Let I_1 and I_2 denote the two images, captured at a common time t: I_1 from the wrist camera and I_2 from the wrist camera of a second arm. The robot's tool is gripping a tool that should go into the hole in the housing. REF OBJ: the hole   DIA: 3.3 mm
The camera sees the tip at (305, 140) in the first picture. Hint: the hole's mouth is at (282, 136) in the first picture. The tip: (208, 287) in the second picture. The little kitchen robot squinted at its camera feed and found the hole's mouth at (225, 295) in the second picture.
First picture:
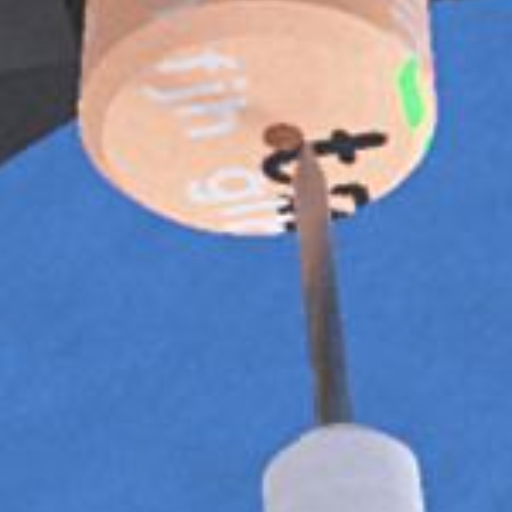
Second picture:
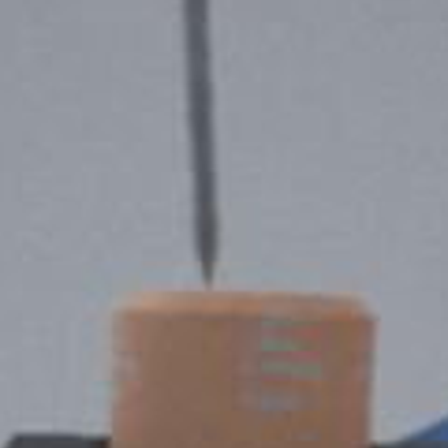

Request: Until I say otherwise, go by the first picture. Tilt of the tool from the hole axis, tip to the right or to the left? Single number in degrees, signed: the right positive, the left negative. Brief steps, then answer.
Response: Tip at (305, 140)
30 mm back along its center line: (339, 465)
If it were straight, that would be at (314, 481)
The difference has a component of 24.8 px to the right
At about 14.62 px/mm, that's 24.8 / 14.62 = 1.7 mm
Its tail end leans asin(1.7 / 30) = 3° that way, so its tip points to the left
Final answer: -3
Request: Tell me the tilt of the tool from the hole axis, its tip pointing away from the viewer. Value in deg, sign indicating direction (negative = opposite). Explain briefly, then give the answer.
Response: Tip at (305, 140)
30 mm back along its center line: (339, 465)
If it were straight, that would be at (314, 481)
The difference has a component of 14.1 px toward the viewer
At about 7.76 px/mm, that's 14.1 / 7.76 = 1.8 mm
Its tail end leans asin(1.8 / 30) = 3° that way, so its tip points away from the viewer
Final answer: 3
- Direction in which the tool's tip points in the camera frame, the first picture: [-0.11, -0.64, 0.76]
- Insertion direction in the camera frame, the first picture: [-0.06, -0.69, 0.72]
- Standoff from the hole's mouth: 0.8 mm
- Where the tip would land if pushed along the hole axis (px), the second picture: (207, 294)
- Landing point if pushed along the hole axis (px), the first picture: (305, 133)
